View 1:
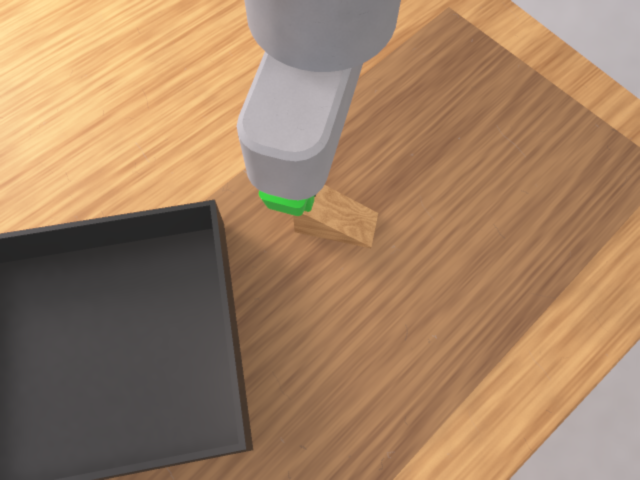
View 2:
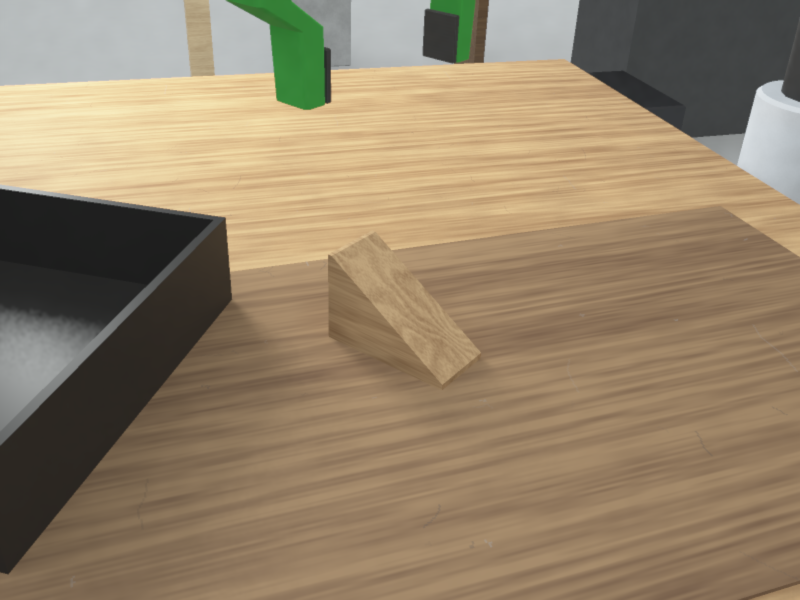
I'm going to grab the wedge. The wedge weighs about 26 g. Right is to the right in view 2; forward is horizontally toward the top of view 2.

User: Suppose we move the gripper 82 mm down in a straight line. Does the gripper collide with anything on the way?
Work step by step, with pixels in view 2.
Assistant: Path of the gripper's tip: (380, 77) to (376, 266)
Height above the table: 119 mm to 37 mm
Nothing is in the way.
Answer: No
